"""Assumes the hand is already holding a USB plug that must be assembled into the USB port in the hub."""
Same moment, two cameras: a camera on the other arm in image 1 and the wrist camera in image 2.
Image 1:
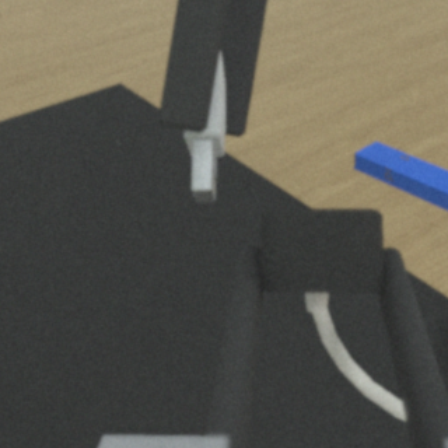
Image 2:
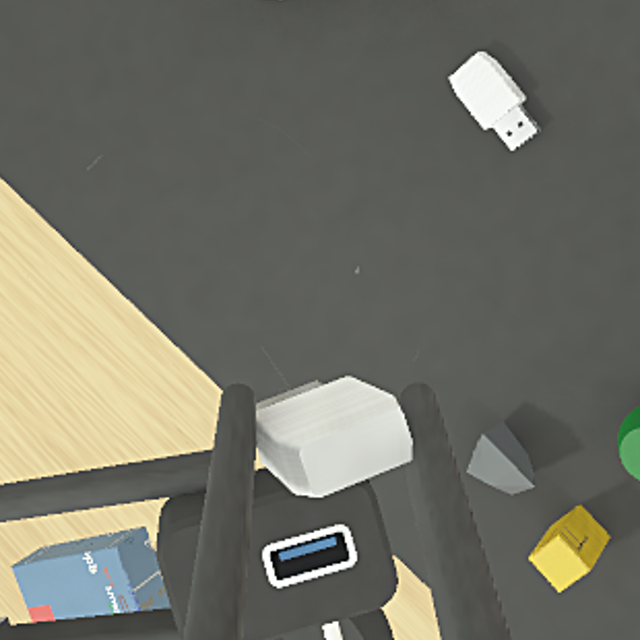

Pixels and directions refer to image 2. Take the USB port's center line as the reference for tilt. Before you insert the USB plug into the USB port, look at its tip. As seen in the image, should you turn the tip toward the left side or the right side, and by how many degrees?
The right side, 11 degrees

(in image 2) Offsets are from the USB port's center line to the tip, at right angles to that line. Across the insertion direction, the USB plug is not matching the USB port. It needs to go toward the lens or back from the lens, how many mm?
Back from the lens, 26 mm.

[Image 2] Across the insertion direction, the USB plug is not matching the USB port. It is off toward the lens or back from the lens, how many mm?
Toward the lens, 26 mm.

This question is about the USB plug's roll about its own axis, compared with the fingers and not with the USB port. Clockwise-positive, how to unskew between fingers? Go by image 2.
+18°

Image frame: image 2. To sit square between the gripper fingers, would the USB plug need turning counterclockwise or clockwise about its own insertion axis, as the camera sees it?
Clockwise

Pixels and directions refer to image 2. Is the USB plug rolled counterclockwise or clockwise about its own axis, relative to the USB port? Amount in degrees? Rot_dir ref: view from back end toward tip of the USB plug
counterclockwise, 2 deg
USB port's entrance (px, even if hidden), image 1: (316, 211)
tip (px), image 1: (203, 196)
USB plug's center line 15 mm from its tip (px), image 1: (205, 134)
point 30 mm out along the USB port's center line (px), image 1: (317, 80)
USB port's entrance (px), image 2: (309, 555)
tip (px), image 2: (286, 406)
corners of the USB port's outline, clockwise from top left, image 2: (268, 551), (342, 530), (351, 559), (276, 581)
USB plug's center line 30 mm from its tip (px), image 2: (345, 444)
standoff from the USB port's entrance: 3 mm
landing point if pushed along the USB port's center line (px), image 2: (285, 401)
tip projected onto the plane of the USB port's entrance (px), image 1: (203, 211)

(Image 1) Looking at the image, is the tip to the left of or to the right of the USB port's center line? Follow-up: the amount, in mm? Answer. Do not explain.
left, 26 mm

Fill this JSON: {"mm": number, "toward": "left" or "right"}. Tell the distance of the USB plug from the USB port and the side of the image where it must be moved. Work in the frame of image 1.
{"mm": 26, "toward": "right"}
